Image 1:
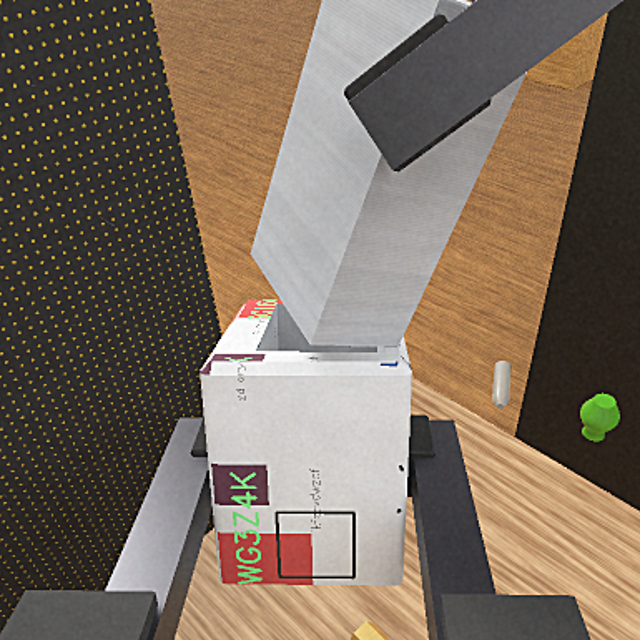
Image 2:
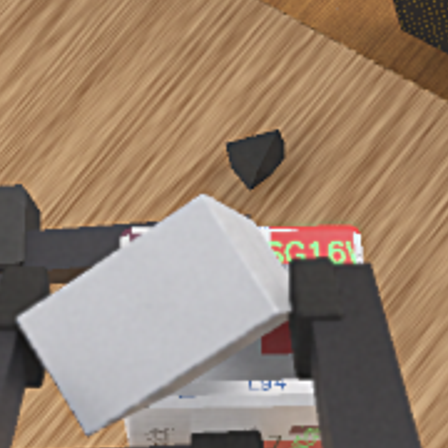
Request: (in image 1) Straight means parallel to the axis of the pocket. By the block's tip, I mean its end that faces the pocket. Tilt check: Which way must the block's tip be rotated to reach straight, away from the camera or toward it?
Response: The tip must be rotated 14° toward the camera.
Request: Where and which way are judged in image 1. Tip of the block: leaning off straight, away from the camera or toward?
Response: Away
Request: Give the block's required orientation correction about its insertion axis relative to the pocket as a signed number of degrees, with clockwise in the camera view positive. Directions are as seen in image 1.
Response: 30°
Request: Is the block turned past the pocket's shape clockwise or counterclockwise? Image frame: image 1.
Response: counterclockwise
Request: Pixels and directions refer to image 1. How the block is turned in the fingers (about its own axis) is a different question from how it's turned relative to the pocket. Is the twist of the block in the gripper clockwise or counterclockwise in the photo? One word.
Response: counterclockwise
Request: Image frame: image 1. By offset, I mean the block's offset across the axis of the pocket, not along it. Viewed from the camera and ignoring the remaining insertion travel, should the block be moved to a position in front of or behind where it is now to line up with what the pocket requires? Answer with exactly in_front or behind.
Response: behind
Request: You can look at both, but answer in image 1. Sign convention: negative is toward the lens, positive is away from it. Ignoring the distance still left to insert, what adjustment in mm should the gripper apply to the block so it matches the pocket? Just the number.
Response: 7
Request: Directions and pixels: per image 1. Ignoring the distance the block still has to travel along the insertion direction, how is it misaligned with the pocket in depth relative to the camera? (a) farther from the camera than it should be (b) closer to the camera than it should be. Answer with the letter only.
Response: b
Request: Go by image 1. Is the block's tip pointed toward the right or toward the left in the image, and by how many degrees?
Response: Toward the left, 19°
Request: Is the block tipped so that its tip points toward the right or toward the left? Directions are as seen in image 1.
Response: Its tip points toward the left.
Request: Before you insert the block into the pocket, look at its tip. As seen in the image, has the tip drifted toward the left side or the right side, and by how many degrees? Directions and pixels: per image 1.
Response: The left side, 19 degrees
